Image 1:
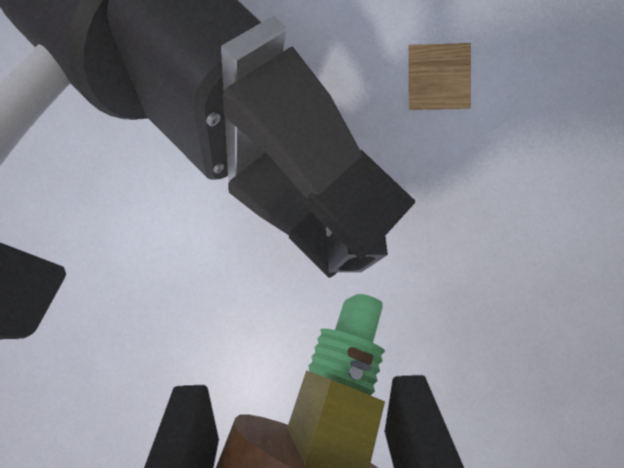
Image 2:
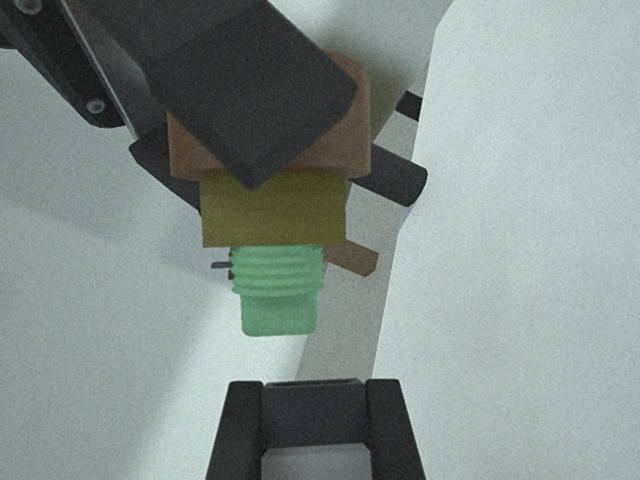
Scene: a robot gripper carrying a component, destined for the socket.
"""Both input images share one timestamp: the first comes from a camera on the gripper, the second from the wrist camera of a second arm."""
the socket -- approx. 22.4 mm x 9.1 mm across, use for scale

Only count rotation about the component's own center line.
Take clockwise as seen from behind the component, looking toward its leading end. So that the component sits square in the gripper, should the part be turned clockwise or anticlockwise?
Anticlockwise

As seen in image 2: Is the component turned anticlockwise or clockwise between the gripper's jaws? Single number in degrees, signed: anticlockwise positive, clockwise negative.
-9

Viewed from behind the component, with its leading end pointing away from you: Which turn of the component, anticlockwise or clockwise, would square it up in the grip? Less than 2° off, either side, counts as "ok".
Anticlockwise

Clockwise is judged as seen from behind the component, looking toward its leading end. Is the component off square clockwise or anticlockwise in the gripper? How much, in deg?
9° clockwise
